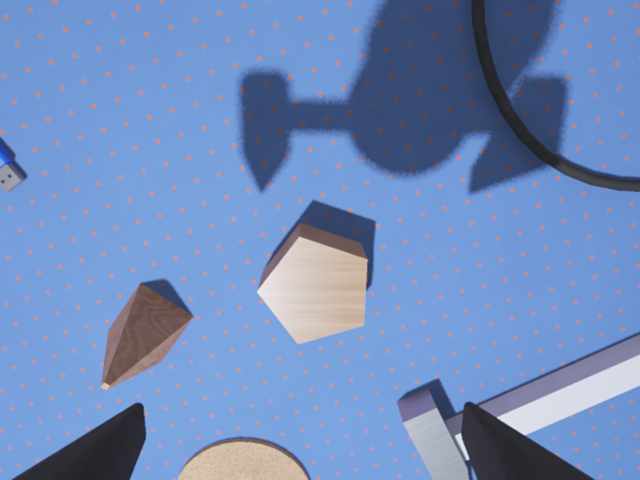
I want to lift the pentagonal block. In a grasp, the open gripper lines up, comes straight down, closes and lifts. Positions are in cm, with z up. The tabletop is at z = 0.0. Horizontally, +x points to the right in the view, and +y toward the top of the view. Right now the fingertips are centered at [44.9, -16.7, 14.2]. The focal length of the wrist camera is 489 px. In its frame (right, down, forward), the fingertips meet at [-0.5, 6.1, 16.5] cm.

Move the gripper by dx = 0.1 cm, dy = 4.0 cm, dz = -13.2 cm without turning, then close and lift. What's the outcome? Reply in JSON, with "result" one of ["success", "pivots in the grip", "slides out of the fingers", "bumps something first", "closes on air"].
{"result": "slides out of the fingers"}

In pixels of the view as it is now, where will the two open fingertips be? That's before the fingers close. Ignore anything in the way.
[213, 218] and [399, 219]
